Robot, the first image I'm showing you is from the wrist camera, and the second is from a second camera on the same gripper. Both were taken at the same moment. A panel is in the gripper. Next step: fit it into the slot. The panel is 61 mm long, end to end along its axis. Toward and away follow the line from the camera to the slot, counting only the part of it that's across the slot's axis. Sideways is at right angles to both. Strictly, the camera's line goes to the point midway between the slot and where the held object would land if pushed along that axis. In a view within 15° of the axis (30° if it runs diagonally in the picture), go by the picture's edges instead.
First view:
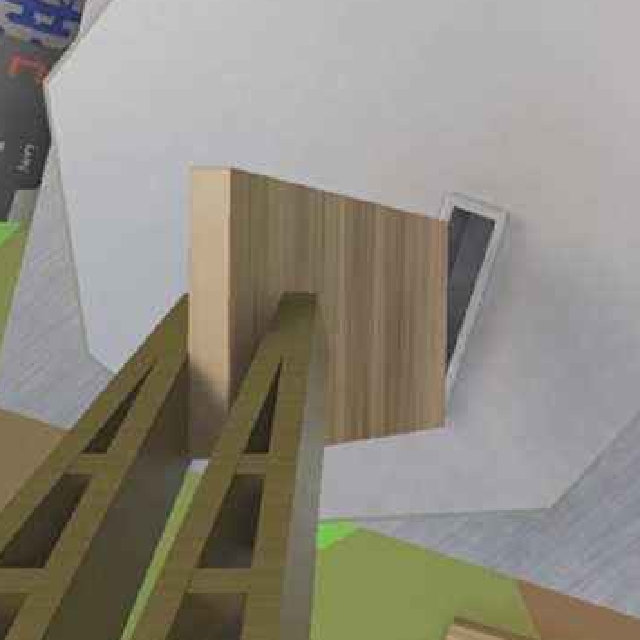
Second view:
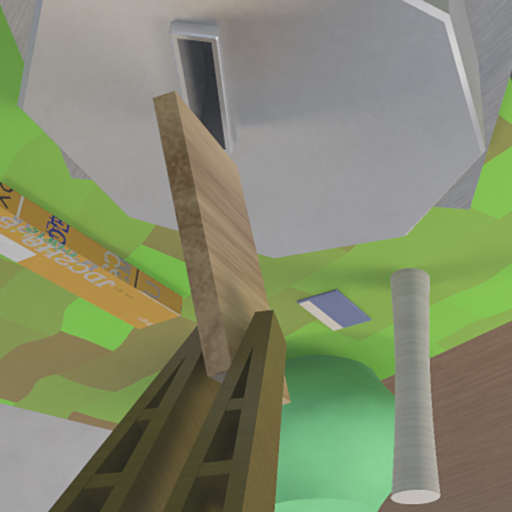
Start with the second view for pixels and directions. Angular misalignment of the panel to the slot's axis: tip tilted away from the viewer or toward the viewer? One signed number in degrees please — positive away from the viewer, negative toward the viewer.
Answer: -4

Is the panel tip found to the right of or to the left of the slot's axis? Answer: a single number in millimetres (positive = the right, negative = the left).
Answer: 0.0

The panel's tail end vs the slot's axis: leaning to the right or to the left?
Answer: Right

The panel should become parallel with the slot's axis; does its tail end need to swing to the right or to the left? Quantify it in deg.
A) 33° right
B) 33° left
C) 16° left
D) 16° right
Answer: C

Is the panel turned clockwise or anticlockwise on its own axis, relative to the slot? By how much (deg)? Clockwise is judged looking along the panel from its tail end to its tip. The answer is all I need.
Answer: 20° anticlockwise

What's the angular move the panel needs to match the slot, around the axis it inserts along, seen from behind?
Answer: 20 degrees clockwise
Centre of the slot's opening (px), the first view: (443, 311)
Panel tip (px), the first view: (431, 324)
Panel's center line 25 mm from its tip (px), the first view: (358, 320)
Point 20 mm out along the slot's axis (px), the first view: (419, 336)
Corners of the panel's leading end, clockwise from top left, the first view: (417, 221), (448, 221), (445, 427), (414, 426)
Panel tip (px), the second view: (198, 134)
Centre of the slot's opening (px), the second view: (203, 98)
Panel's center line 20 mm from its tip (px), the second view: (215, 213)
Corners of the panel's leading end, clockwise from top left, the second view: (152, 97), (174, 89), (237, 165), (218, 171)
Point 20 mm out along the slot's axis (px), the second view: (194, 167)
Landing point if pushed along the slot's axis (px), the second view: (203, 98)
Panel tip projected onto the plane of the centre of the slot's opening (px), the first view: (444, 311)

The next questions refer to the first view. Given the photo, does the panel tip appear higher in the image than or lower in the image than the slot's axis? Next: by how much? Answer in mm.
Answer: 0.0 mm
